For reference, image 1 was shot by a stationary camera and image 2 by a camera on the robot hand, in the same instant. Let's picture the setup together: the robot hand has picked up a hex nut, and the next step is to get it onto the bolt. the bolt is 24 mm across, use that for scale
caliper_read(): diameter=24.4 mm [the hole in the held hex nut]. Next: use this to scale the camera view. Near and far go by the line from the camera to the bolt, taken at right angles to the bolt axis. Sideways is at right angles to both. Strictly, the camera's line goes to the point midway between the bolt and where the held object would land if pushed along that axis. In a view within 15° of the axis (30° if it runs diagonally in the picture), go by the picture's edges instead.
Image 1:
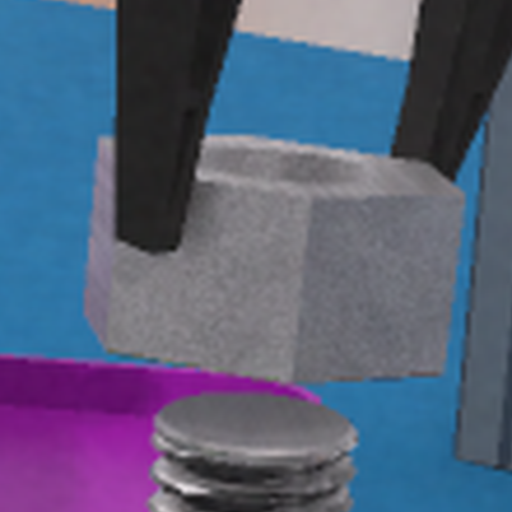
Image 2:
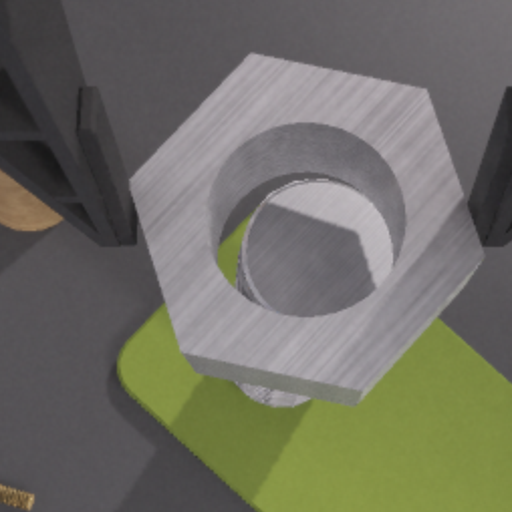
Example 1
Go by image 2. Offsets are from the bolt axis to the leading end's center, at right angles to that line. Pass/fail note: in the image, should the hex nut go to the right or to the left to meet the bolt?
To the right
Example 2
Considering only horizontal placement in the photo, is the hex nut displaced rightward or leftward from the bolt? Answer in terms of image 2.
It's displaced leftward.
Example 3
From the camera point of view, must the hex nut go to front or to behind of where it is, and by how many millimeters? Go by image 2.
To behind, 3 mm
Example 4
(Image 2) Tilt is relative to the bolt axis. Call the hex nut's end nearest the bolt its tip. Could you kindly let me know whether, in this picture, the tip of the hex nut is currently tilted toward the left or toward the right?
The tip is tilted toward the right.
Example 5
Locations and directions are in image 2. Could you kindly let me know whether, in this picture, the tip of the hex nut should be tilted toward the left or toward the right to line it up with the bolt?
The tip should be tilted toward the left.
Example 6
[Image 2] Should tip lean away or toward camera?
toward
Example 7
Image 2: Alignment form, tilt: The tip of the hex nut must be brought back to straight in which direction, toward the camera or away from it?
The tip must be brought back 3° toward the camera.
